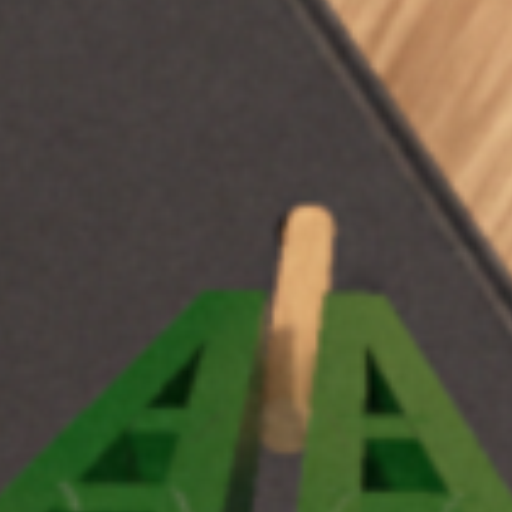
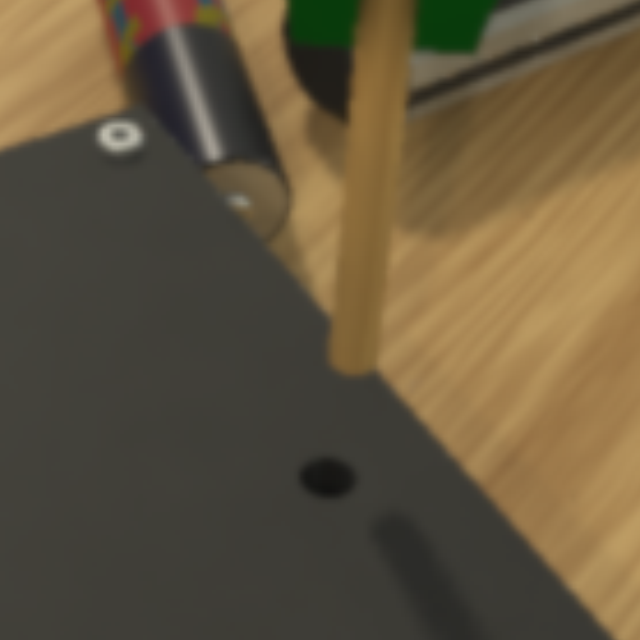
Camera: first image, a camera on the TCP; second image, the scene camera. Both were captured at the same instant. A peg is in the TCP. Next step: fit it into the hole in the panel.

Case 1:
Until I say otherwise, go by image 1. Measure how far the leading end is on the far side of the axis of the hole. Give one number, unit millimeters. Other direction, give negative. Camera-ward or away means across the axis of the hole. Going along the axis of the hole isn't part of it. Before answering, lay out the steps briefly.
Image 1: leading end at [310, 227], hole at [301, 234]
Image 2: leading end at [353, 358], hole at [328, 477]
Let g be the gap along the axis, d the offset away from image 1's camera, and s the offset to the right in image 1
s ≈ 0.7 mm
In image 1 it looks -0.6 mm out along the axis: 0.31 g + 0.95 d - 0.01 s = -0.6
In image 2 it looks 10.3 mm out along the axis: 0.7 g - 0.71 d - 0.08 s = 10.3
Solving: g = 10.6 mm, d = -4.1 mm
Answer: -4.1
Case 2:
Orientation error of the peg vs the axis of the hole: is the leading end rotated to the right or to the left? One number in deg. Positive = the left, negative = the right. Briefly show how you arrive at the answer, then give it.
Leading end at [310, 227]
30 mm back along its center line: [295, 348]
If it were straight, that would be at [295, 348]
The difference has a component of 0.3 px to the right
At about 13.09 px/mm, that's 0.3 / 13.09 = 0.0 mm
Its tail end leans asin(0.0 / 30) = 0° that way
Answer: 0
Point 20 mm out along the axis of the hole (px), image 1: [291, 306]
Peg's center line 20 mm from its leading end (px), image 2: [371, 172]
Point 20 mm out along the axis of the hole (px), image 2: [343, 305]
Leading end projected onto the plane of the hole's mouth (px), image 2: [344, 446]
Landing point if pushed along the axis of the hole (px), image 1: [314, 193]
